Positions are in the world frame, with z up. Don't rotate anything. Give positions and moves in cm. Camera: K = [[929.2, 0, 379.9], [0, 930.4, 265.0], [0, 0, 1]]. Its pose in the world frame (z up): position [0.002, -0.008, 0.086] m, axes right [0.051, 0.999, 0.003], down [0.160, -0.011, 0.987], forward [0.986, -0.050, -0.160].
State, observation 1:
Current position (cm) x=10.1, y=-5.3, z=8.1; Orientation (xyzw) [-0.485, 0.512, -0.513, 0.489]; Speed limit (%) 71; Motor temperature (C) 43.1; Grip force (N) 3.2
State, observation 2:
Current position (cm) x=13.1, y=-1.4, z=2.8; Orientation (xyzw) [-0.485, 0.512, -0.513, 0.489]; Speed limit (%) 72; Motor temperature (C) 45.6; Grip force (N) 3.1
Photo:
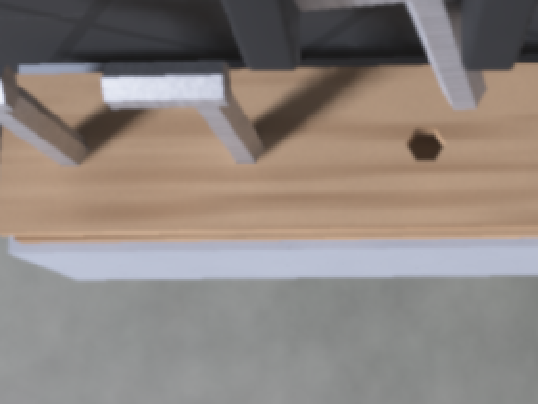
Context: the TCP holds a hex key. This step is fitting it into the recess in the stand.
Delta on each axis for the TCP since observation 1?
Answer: x=3.0, y=3.9, z=-5.3
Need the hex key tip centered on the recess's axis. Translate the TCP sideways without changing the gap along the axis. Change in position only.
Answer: x=0.0, y=-0.7, z=0.0
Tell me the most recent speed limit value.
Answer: 72%
